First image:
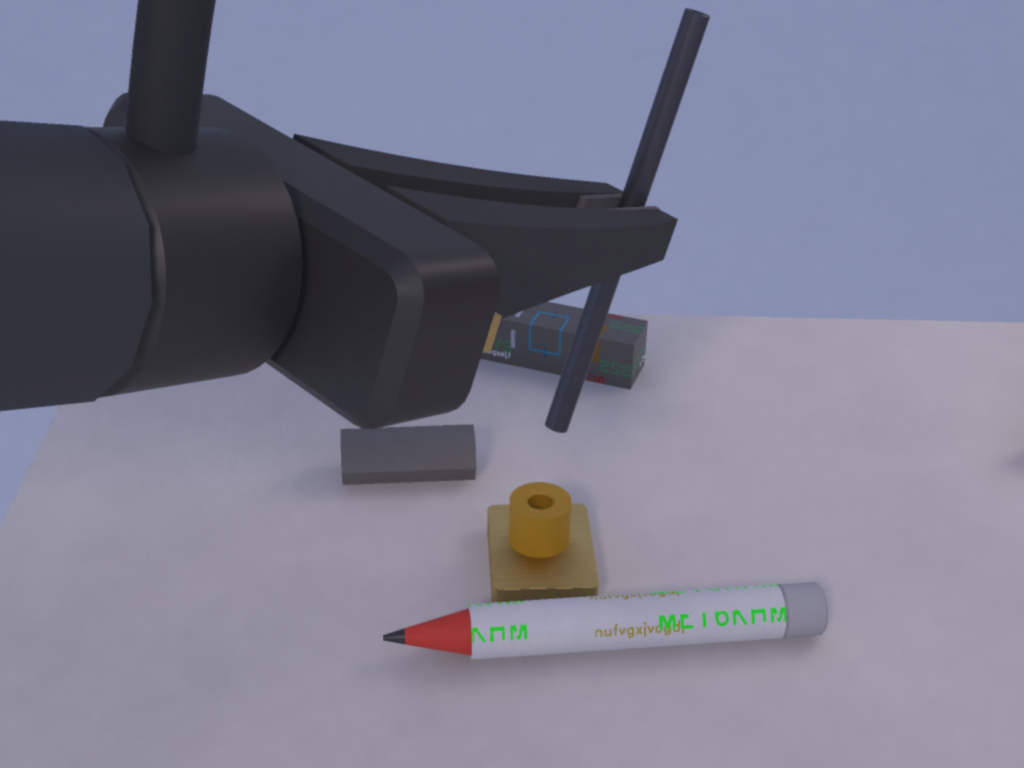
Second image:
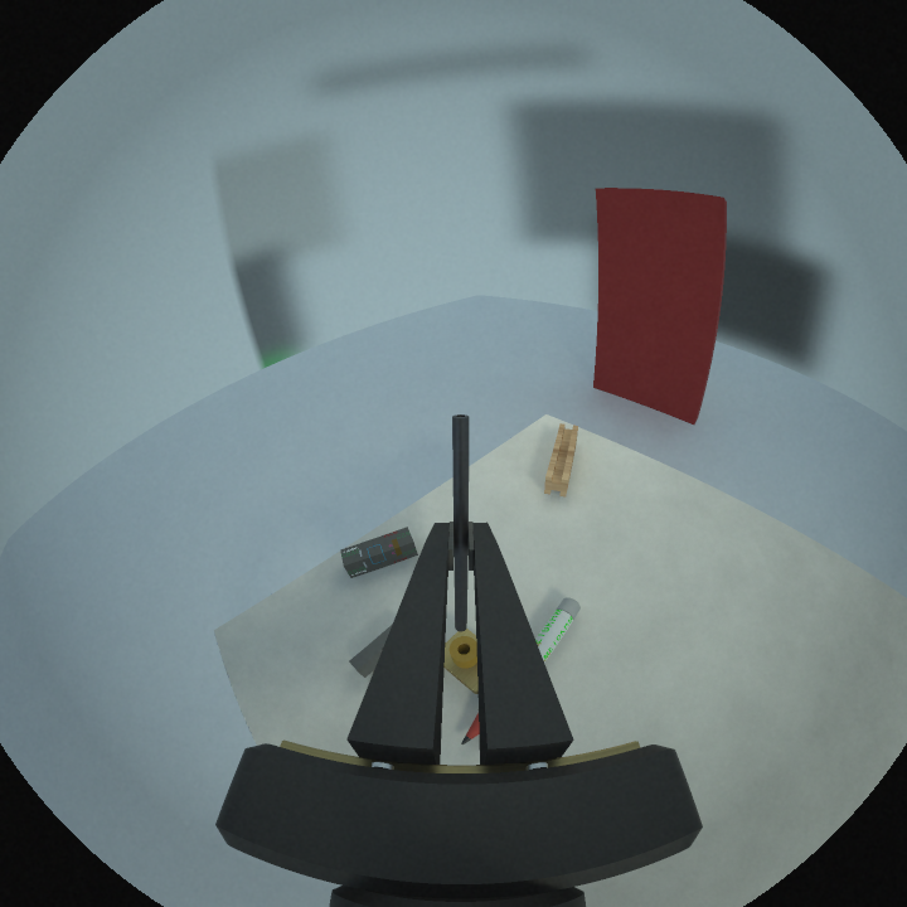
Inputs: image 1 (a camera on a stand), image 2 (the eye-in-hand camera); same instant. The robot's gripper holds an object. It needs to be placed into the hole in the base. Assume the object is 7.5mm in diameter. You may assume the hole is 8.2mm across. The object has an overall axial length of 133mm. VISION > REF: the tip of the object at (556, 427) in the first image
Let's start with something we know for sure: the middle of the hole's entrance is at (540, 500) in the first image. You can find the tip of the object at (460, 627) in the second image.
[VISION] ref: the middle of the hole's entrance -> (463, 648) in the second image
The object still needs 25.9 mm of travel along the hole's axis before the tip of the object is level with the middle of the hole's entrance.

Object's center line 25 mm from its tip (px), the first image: (580, 356)
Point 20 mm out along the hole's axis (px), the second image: (461, 638)
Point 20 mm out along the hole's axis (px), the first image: (542, 448)
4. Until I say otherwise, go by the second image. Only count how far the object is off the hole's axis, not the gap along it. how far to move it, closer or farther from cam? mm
closer, 5.2 mm
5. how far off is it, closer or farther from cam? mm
farther, 5.2 mm
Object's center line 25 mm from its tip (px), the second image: (461, 600)
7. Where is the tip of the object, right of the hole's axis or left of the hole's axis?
Right
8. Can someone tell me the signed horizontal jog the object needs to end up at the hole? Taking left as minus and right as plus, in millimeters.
-1.7 mm
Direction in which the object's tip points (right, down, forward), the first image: [-0.29, 0.88, 0.38]
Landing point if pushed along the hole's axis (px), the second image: (464, 641)
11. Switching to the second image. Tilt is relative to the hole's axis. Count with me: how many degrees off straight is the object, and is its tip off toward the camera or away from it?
15 degrees, toward the camera.
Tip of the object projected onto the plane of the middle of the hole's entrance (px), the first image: (553, 493)
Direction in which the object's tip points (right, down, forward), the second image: [0.01, 0.94, 0.33]
